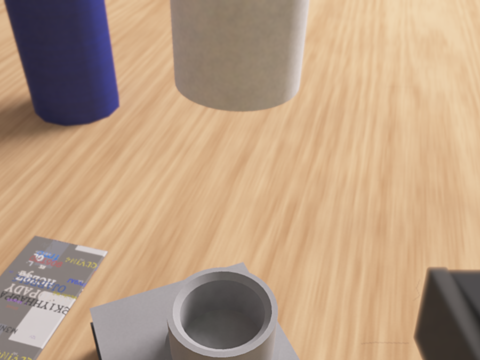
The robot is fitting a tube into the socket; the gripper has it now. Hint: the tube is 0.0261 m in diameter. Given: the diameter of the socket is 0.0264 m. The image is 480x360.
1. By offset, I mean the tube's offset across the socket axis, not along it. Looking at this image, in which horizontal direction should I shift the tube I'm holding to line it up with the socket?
To the left.

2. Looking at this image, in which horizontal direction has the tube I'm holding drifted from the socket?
To the right.

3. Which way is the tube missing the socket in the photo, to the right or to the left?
It's missing it to the right.

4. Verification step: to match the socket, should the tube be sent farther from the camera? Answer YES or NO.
NO

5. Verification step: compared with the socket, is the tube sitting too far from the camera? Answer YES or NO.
YES

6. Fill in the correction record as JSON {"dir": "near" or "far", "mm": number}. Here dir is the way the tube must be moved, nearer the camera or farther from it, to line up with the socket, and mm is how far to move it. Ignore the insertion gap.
{"dir": "near", "mm": 0.6}
